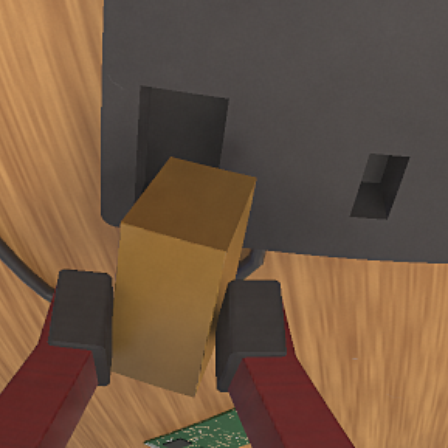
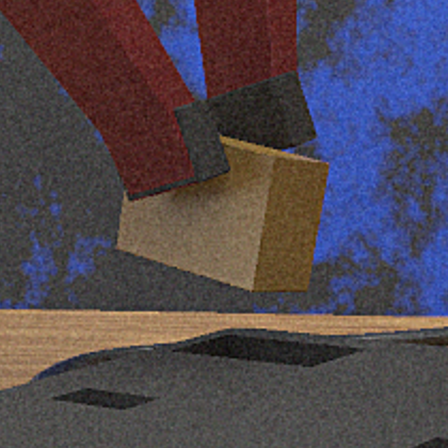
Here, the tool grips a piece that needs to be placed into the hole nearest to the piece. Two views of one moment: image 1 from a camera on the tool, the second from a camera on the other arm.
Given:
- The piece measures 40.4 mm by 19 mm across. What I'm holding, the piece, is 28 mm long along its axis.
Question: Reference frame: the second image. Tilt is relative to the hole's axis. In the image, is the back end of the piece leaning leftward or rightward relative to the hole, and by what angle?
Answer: Rightward, 14°

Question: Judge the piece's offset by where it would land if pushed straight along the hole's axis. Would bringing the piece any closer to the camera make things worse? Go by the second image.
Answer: Yes

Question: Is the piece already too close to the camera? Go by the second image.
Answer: Yes

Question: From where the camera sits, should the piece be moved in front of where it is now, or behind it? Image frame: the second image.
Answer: behind

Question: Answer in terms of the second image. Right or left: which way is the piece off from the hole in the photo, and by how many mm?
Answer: Left, 11.0 mm

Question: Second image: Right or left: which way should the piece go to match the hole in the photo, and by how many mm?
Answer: Right, 11.0 mm
